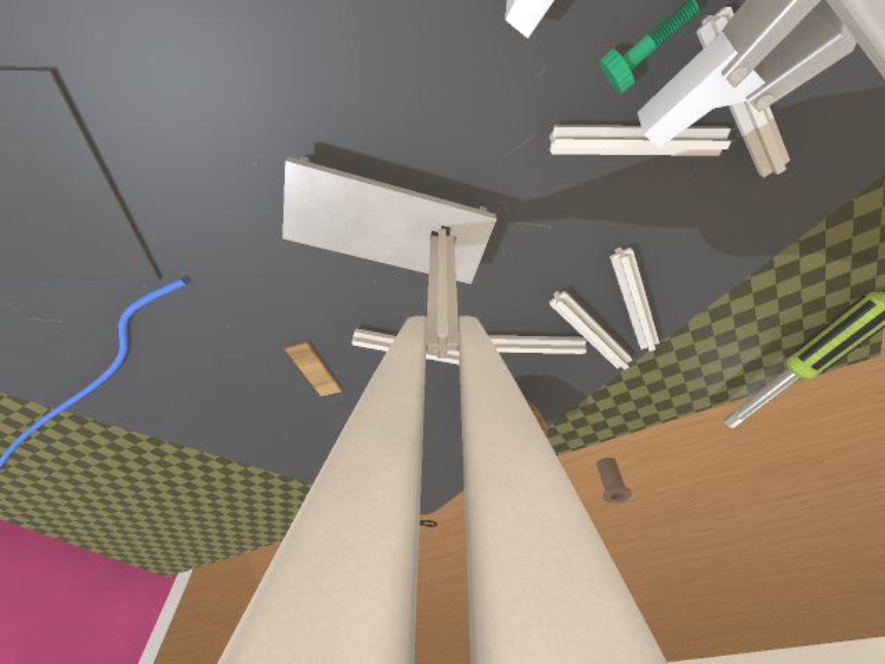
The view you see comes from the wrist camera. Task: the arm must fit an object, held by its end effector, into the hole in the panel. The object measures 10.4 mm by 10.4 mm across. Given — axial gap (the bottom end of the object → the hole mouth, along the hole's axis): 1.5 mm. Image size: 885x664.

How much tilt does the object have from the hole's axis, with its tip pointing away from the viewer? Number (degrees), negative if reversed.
0
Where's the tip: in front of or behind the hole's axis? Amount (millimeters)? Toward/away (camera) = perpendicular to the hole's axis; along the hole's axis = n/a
In front, 0.6 mm
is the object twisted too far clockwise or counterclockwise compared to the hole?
counterclockwise
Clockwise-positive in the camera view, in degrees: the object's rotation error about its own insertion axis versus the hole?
-16°
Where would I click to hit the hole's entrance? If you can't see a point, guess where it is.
[443, 238]
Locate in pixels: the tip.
[442, 238]
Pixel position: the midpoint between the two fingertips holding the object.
[442, 323]
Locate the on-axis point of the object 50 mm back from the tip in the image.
[442, 307]
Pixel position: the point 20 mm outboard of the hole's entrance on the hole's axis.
[443, 261]
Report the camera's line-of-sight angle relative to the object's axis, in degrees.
28 deg
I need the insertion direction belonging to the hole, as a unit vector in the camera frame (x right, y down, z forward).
[0.00, -0.65, 0.76]
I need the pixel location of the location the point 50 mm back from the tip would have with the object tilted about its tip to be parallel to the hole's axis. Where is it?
[442, 307]
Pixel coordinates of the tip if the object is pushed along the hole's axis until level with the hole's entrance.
[442, 237]
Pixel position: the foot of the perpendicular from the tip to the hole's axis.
[443, 240]
